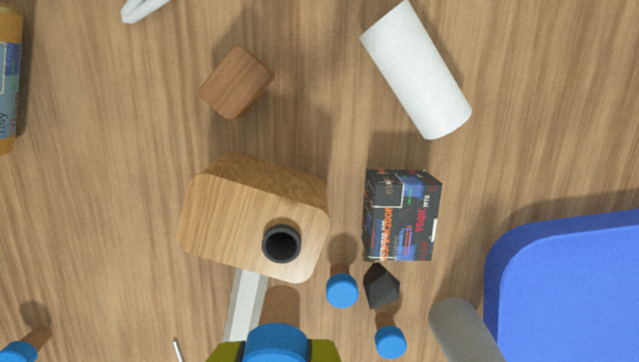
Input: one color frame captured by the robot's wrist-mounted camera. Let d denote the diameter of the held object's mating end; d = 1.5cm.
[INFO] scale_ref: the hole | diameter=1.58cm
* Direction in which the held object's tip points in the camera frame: [0.00, -0.57, 0.82]
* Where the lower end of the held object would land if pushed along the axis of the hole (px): [289, 252]
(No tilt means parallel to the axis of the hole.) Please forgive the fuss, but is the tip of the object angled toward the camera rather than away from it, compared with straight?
Yes
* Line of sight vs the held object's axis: 55°
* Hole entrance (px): [281, 246]
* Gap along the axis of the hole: 32.5 mm
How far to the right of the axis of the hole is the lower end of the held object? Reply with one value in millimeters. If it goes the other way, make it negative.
4.4
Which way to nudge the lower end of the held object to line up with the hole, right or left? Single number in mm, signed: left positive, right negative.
4.4
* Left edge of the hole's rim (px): [265, 243]
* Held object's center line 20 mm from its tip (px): [276, 347]
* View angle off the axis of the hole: 30°
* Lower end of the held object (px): [282, 295]
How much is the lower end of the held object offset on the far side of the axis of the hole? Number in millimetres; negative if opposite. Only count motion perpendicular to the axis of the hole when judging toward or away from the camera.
2.8
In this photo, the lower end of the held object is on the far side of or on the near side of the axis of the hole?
Far side
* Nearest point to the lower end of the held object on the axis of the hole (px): [272, 288]
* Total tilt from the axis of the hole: 17°
